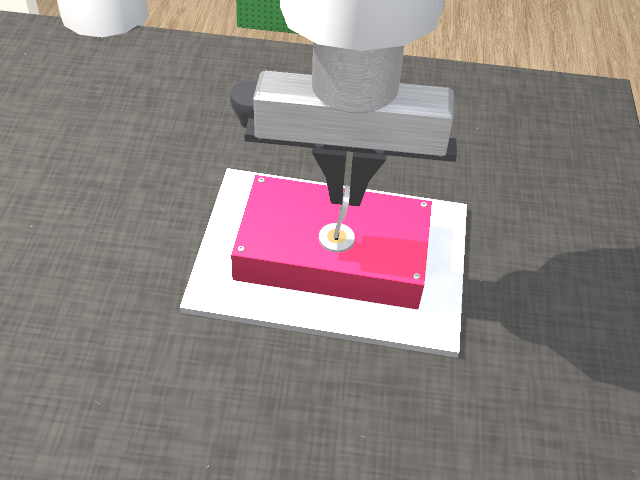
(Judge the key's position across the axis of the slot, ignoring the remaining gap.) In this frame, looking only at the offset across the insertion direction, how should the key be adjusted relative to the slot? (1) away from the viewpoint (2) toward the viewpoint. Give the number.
1
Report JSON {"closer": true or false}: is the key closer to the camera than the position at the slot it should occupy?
{"closer": true}
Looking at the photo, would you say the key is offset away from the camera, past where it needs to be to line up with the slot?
No
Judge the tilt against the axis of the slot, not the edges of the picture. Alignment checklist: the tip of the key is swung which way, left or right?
left
